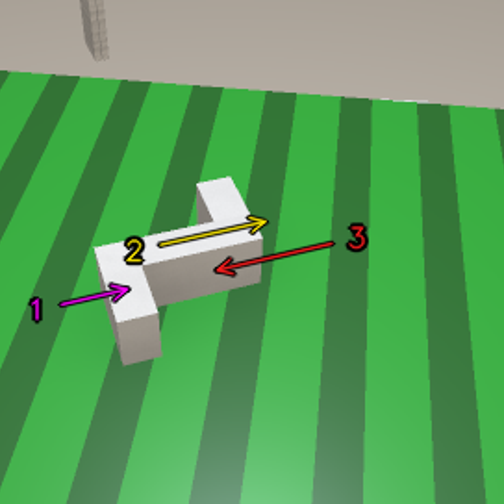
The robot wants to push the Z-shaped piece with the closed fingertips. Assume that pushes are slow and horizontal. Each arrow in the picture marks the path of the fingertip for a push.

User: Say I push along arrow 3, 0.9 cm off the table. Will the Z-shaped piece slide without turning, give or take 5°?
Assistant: Yes
